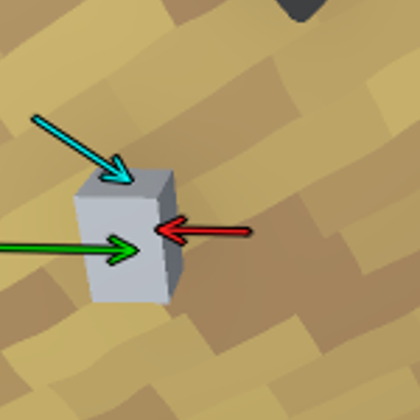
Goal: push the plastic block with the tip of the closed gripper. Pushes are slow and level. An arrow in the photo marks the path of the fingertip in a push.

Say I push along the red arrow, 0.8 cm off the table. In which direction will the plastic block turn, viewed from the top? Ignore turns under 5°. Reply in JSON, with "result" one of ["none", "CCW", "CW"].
{"result": "none"}

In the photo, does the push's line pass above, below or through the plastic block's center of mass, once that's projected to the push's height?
Through it

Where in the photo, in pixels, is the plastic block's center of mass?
(133, 235)

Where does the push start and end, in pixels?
From (247, 231) to (160, 229)
